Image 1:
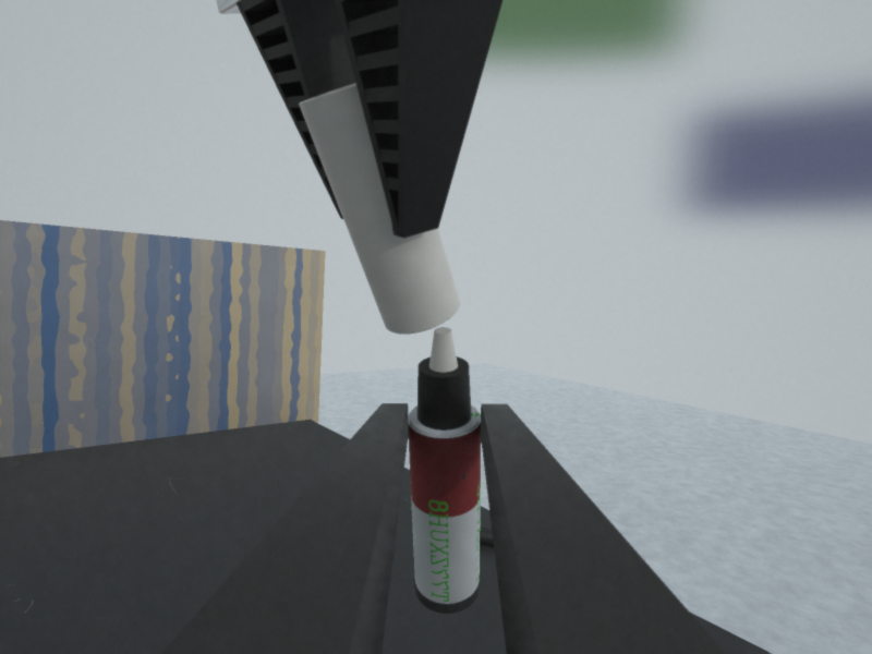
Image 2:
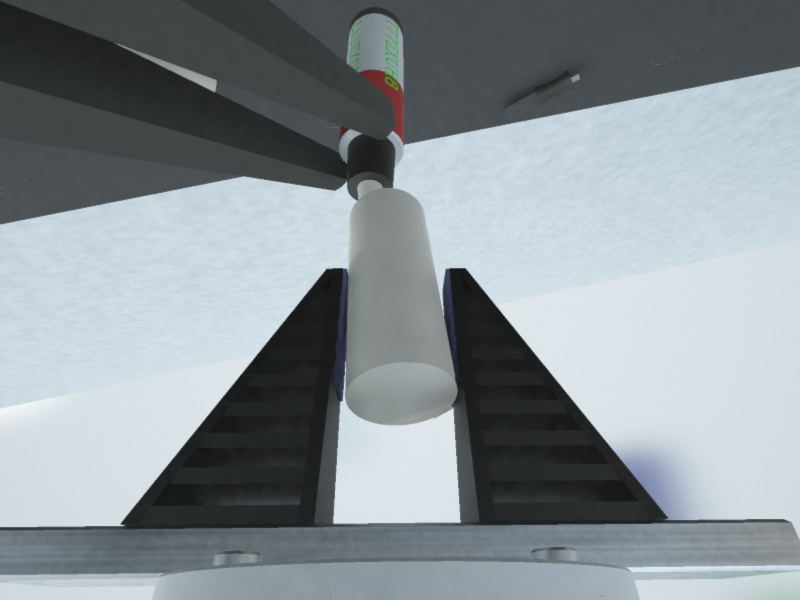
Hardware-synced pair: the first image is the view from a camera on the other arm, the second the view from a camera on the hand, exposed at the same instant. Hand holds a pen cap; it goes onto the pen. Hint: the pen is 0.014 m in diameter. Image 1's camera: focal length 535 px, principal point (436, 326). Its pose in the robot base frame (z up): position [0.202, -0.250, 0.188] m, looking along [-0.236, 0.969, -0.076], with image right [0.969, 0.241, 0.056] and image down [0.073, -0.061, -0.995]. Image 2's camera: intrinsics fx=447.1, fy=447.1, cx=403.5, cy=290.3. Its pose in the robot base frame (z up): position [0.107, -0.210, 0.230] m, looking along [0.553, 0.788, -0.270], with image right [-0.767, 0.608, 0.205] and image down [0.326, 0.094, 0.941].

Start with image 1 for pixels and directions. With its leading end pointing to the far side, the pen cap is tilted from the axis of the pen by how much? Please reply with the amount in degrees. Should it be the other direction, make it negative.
6

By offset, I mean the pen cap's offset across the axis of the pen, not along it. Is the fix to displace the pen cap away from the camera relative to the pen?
No

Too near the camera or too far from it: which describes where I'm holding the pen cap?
Too far from it.

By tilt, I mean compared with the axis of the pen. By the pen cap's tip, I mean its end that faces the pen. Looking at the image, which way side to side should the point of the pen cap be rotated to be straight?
Left

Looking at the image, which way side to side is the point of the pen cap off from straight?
Right
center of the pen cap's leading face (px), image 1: (422, 313)
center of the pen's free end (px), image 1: (442, 330)
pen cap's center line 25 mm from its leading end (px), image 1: (389, 216)
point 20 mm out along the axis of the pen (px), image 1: (441, 248)
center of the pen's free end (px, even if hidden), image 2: (369, 215)
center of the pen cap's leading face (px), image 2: (387, 220)
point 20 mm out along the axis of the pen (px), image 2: (366, 280)
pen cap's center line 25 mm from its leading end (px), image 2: (392, 287)
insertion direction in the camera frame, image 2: [-0.01, -0.87, 0.50]
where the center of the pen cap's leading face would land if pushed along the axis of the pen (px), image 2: (387, 209)
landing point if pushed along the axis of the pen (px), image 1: (423, 326)

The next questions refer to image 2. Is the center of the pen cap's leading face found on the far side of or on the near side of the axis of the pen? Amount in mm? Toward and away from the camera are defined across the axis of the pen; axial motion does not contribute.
2.7 mm to the near side

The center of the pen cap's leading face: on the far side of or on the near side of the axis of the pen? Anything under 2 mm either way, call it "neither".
near side
